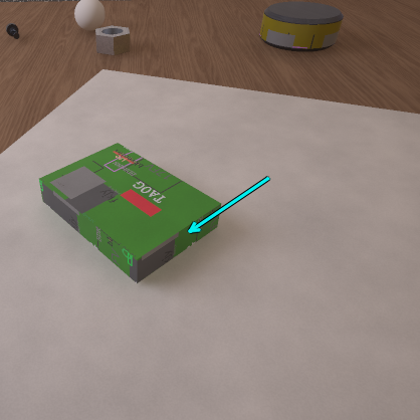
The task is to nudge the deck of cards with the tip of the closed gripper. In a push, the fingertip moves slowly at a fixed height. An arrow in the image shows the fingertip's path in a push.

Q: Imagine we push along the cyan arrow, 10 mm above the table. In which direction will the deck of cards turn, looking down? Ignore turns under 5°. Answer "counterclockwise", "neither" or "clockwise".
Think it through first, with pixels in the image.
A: The push goes from (268, 178) to (190, 231).
In the image, it goes mostly left.
The center of mass is at (125, 202).
The push's line passes below the center of mass.
Pushing left, below the center of mass, turns it clockwise.
Answer: clockwise
